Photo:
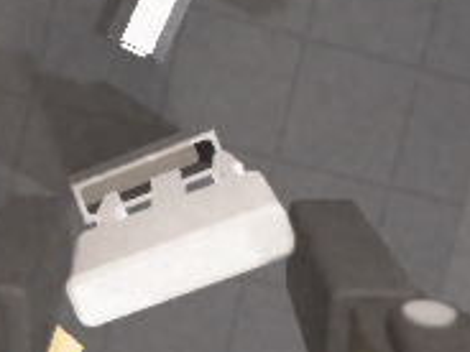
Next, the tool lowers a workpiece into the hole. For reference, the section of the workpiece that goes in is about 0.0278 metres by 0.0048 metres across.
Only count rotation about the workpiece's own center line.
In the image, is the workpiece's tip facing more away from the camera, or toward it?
Away

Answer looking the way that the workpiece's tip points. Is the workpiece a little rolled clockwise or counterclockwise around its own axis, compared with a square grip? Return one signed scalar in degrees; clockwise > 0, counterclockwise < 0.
-21

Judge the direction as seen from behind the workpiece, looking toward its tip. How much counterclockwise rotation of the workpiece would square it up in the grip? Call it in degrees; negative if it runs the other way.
-21

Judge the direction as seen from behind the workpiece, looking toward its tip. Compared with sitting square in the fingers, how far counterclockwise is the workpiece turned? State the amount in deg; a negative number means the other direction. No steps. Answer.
+21
